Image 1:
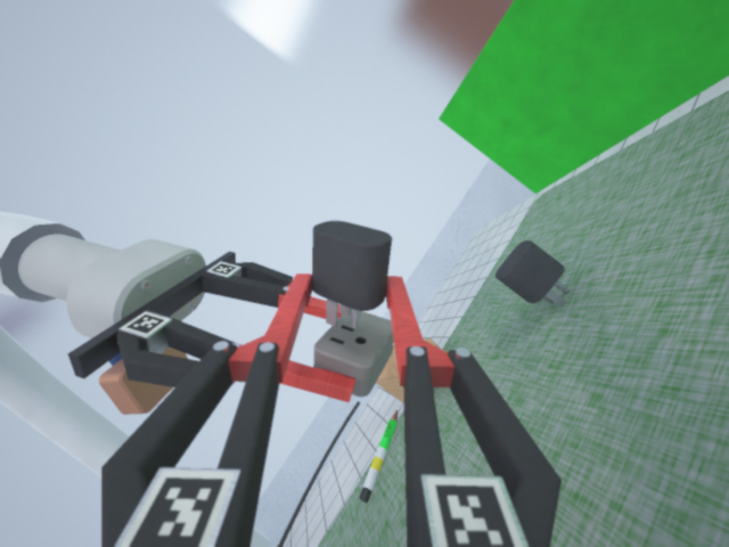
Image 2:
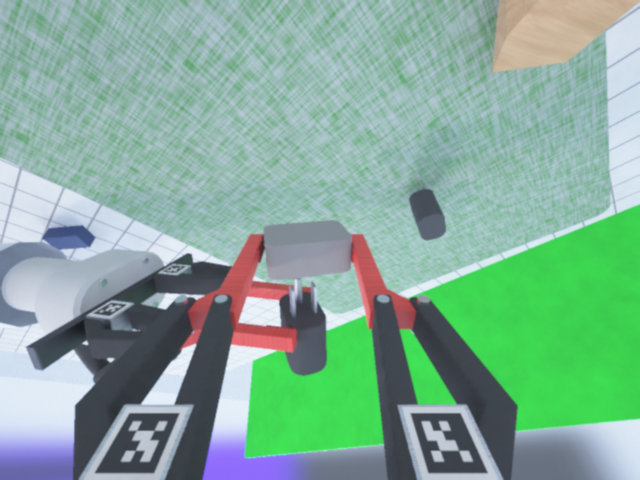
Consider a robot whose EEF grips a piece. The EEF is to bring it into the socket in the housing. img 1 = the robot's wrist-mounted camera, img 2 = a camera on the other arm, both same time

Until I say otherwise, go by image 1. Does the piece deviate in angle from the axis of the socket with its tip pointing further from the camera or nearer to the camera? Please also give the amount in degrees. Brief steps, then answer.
If it were straight, the piece would be seen about 55° from end-on
It's seen about 55° from end-on
Its rear end leans 55 - 55 = 0°
Answer: 0°

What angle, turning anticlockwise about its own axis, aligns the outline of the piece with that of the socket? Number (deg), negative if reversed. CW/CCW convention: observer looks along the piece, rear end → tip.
8

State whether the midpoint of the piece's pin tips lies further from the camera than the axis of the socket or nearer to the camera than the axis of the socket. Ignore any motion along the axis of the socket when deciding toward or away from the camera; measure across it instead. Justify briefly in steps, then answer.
Image 1: tip at (346, 322), socket at (351, 337)
Image 2: tip at (300, 281), socket at (299, 266)
Let g be the gap along the axis, d the offset away from image 1's camera, and s the offset to the right in image 1
s ≈ -3.1 mm
In image 1 it looks 7.4 mm out along the axis: 0.79 g + 0.61 d + 0.01 s = 7.4
In image 2 it looks 0.3 mm across the axis (right is positive): 0.96 d + 0.29 s = 0.3
Solving: g = 8.4 mm, d = 1.2 mm
Answer: Further
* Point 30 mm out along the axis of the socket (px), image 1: (354, 289)
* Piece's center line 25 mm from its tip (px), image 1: (348, 281)
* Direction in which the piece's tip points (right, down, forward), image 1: [-0.07, 0.90, 0.43]
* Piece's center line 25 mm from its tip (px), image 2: (301, 317)
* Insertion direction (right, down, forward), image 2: [-0.02, -0.93, -0.36]
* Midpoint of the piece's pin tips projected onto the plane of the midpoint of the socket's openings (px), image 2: (299, 268)
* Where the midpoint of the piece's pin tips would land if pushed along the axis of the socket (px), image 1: (345, 335)
